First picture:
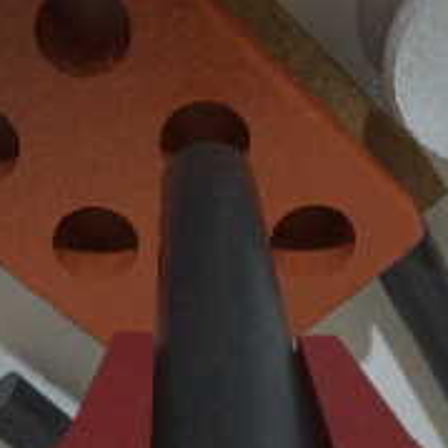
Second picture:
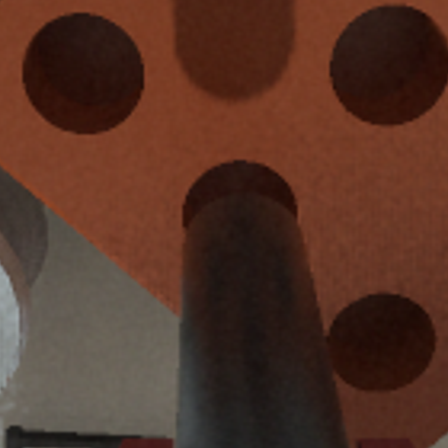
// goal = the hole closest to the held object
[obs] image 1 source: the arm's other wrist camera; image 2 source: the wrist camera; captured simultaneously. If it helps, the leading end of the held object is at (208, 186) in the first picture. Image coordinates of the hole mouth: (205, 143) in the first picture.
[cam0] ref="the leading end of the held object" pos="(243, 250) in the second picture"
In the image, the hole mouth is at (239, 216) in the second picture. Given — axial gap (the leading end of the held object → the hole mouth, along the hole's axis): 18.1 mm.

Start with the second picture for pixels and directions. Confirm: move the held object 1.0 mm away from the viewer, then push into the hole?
Not yet. Swing the held object's tail end 2° toward the viewer, pivoting on its tip. Then make that move, and slide it straight in.
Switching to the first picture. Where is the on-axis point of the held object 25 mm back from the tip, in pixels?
(213, 246)
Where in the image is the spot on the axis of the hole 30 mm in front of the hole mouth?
(210, 210)
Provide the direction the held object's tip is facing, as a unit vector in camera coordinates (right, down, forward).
[-0.02, -0.42, 0.91]
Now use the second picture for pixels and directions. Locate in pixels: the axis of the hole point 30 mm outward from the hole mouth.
(247, 288)
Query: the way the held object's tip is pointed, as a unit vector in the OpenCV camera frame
[-0.02, -0.42, 0.91]
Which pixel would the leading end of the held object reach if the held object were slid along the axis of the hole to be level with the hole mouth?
(239, 210)
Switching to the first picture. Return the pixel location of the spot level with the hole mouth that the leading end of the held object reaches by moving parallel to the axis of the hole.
(205, 148)
